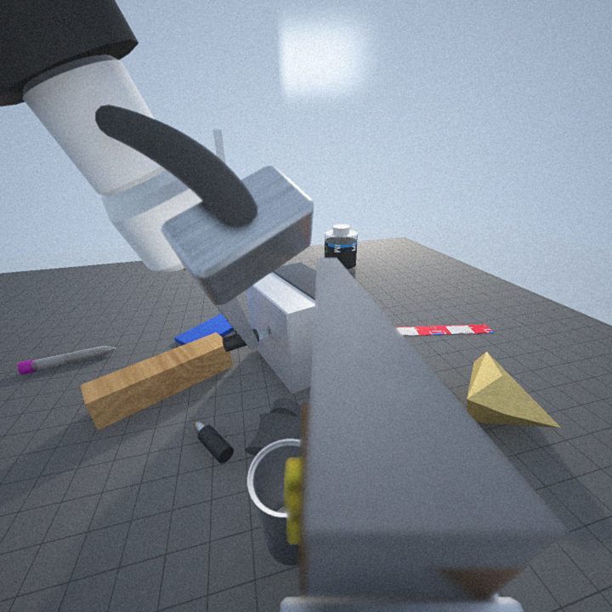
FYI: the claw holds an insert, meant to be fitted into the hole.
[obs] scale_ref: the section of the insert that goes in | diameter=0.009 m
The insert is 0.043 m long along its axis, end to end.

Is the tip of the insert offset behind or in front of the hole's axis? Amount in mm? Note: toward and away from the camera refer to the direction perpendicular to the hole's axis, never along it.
Can't tell exactly from this view: probably between 7.0 mm in front and 5.0 mm behind. I'd look again from closer, or from another side.

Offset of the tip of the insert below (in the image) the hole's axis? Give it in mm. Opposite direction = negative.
-0.1

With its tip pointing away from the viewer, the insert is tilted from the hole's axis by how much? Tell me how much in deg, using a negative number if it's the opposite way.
4

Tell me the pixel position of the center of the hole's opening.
[269, 331]

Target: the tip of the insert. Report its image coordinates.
[269, 331]

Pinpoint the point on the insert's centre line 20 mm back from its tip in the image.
[249, 337]

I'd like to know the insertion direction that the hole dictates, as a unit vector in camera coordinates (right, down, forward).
[0.86, -0.25, 0.45]

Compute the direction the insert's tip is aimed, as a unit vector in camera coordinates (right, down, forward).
[0.83, -0.23, 0.51]

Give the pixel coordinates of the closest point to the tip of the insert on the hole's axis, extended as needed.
[269, 331]

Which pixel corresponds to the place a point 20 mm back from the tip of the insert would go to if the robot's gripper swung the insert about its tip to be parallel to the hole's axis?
[249, 337]

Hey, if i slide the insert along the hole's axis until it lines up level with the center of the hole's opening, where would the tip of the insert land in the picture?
[269, 331]
